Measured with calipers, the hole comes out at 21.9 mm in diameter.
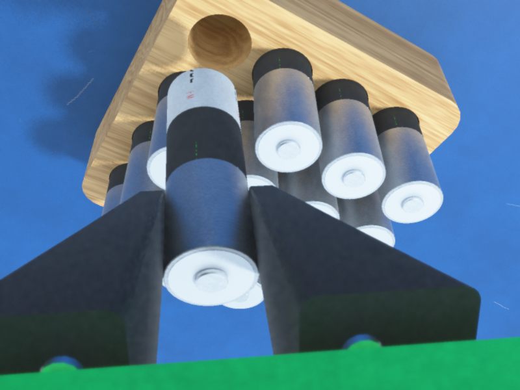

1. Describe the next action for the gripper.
Swing the grasped battery's back end 4° left and 2° to the far side, pivoting on its tip. Move the grasped battery 4.6 mm right and 0.7 mm to the near side. Then push it straight in.
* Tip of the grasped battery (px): (202, 97)
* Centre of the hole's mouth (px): (219, 43)
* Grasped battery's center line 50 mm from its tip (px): (208, 213)
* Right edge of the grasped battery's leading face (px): (236, 98)
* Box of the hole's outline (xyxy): [187, 14, 251, 70]
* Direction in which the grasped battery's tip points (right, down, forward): [-0.10, -0.69, 0.72]
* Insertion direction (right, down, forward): [-0.02, -0.71, 0.70]
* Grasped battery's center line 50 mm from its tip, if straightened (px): (192, 218)
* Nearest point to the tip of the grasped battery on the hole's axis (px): (217, 96)
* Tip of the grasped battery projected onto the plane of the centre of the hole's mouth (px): (206, 44)
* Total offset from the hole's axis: 4.6 mm
